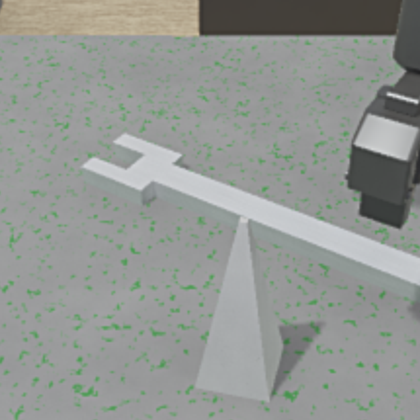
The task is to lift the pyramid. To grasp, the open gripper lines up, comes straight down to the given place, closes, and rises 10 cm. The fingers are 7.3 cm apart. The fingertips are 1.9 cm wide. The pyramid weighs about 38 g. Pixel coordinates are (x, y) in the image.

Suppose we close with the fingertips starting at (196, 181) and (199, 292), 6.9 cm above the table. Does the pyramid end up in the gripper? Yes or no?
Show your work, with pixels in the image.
Way in: clear.
Between the pads: nothing. They close 0.3 cm to the side of it.
Answer: No
